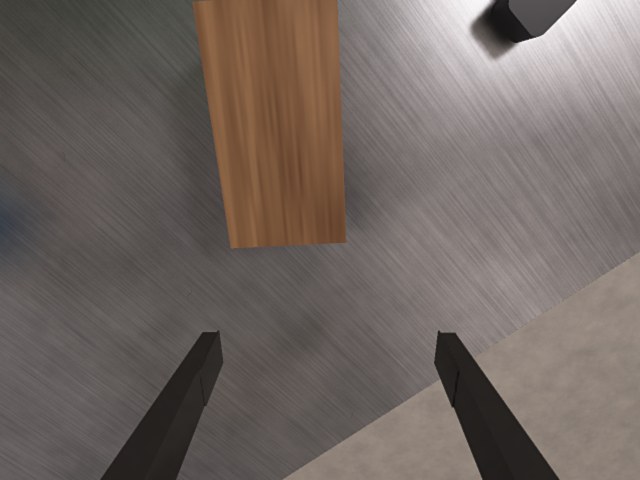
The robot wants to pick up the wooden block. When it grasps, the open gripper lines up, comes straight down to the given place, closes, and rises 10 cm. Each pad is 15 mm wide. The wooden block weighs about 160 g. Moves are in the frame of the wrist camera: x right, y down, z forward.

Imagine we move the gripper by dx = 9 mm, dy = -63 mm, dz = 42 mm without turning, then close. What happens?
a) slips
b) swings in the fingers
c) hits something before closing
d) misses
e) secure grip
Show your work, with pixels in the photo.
Open fingertips: (260, 197) and (426, 196)
Their height above the table: 23 mm
Way in: a finger hits the wooden block at (240, 203).
Answer: c

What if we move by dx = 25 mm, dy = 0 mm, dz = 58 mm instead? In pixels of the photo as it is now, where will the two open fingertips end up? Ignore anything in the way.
(294, 316) and (447, 316)

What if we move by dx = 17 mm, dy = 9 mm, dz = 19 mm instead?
(272, 354) and (462, 355)

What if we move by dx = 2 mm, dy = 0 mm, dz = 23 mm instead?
(238, 332) and (423, 332)

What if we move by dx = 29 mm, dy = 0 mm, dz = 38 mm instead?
(300, 324) and (470, 324)
